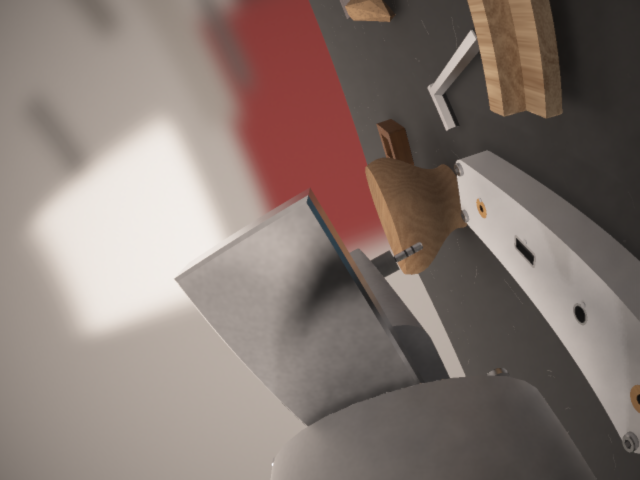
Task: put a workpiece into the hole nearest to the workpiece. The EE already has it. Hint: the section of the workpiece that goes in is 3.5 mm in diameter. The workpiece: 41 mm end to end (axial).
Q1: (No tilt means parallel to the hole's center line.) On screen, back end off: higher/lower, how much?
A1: Lower, 8.3°
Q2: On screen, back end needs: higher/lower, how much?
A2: Higher, 8.3°
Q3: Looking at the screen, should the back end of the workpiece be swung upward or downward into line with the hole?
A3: upward
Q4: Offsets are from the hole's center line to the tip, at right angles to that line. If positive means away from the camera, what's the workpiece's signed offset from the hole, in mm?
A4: +2 mm
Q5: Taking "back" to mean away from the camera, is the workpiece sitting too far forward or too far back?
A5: too far back
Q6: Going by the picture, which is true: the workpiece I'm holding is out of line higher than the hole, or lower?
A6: lower
